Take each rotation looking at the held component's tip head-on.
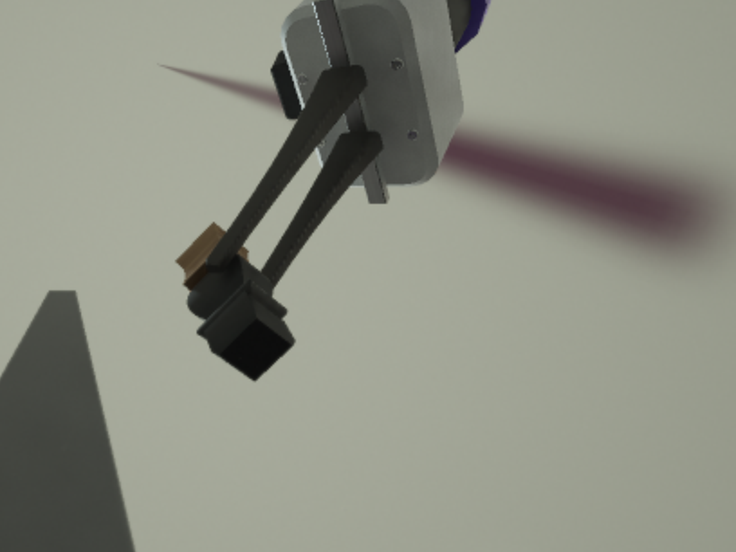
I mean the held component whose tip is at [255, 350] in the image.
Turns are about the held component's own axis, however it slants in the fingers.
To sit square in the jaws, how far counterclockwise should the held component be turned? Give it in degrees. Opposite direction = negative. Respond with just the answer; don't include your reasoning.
-24

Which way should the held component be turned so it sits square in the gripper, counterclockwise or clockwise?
clockwise
